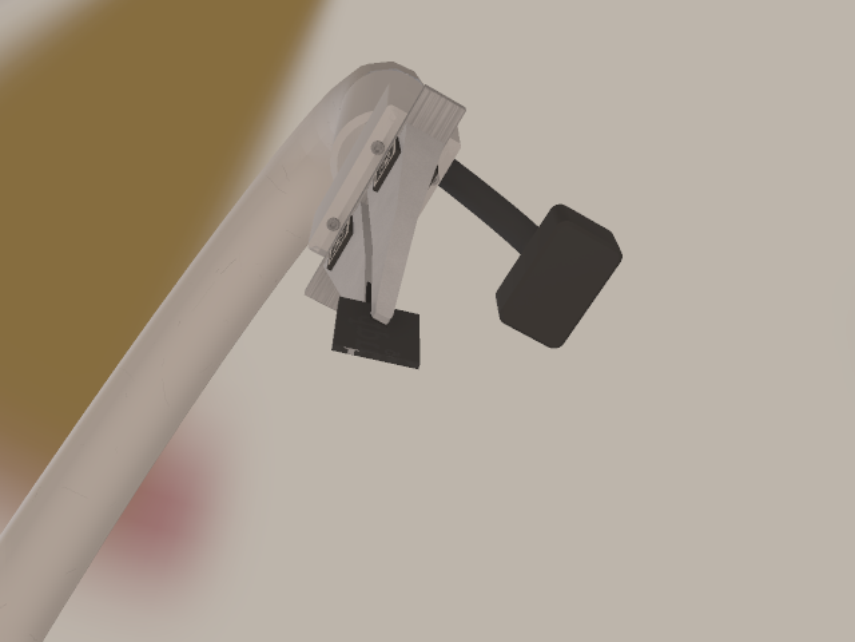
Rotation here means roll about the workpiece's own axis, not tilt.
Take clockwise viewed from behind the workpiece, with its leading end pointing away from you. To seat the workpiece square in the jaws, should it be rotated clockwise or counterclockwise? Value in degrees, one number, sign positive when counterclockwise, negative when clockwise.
16

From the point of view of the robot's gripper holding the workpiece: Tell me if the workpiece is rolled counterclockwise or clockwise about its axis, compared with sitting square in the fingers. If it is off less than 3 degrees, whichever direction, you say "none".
Clockwise

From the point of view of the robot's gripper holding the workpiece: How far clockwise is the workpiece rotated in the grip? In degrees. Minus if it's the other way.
16
